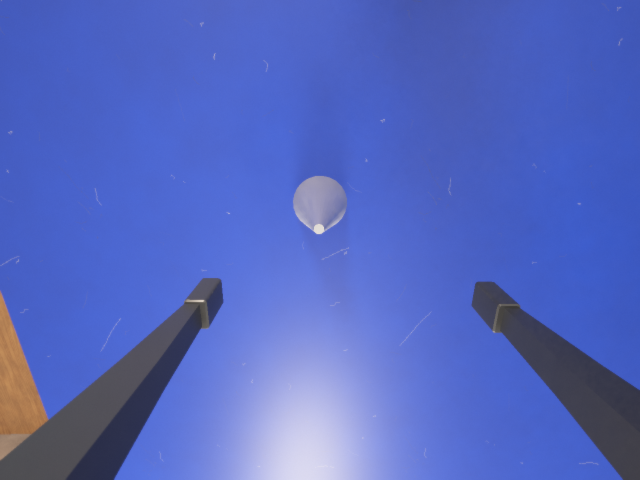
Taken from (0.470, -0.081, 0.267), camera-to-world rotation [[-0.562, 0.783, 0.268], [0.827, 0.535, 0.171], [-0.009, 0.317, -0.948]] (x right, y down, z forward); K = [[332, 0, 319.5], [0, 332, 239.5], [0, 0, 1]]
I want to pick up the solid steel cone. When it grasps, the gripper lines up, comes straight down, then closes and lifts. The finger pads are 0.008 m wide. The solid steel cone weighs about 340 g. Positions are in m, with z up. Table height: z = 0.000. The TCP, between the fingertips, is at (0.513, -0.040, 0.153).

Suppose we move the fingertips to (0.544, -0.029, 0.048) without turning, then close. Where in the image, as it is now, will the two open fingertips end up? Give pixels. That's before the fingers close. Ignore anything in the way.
(257, 262) and (390, 264)

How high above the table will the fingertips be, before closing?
0.048 m

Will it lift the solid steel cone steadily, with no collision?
No
